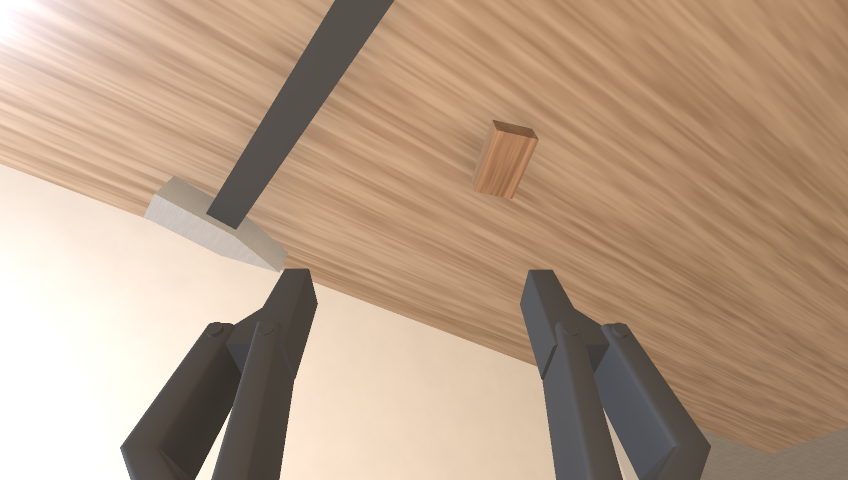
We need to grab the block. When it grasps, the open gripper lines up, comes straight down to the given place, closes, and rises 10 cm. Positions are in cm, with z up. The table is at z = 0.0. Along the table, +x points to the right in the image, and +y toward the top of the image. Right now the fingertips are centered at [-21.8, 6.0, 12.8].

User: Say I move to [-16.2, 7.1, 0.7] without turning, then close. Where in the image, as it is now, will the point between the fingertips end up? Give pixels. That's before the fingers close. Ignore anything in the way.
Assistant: [510, 130]

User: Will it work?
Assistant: Yes
